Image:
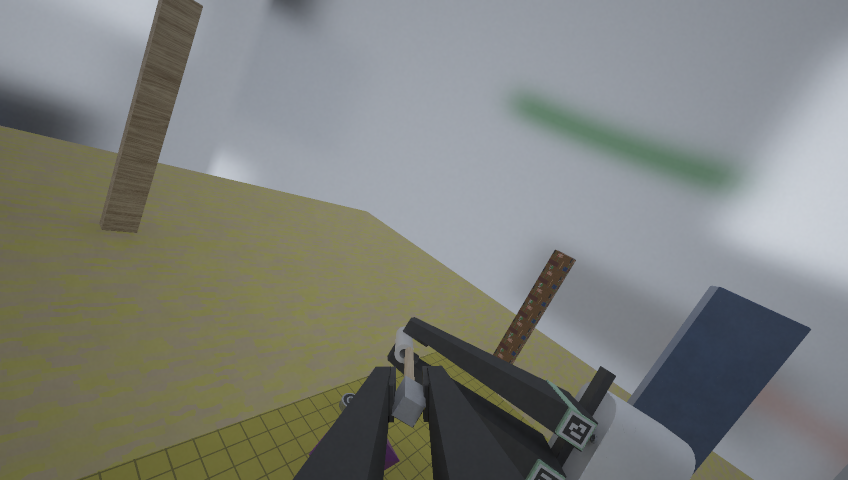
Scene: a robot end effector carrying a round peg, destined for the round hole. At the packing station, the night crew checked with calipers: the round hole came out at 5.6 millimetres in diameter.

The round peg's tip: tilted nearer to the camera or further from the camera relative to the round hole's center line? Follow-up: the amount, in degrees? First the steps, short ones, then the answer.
If it were straight, the round peg would be seen about 19° from end-on
It's seen about 20° from end-on
Its rear end leans 20 - 19 = 1° further from the camera, so its tip points nearer to the camera
=> Nearer, 1 degree
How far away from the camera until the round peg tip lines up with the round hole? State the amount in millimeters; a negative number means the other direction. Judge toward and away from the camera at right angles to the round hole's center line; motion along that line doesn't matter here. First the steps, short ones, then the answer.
Tip at (409, 351), round hole at (404, 353)
Gap along the axis ≈ 0.2 mm
Pushed straight in, it lands at (409, 351)
Its miss has a component of 2.3 px nearer to the camera
Scale that way ≈ 1.69 px/mm
Offset = 2.3 / 1.69 = 1.4 mm
=> 1.4
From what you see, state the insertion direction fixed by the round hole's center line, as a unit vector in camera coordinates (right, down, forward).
[-0.06, -0.01, 1.00]
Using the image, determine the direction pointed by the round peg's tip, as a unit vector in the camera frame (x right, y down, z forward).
[-0.04, -0.01, 1.00]
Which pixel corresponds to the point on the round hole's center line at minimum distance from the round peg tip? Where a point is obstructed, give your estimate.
(404, 353)
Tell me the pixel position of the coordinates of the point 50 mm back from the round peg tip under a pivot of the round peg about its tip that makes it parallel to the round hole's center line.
(411, 391)
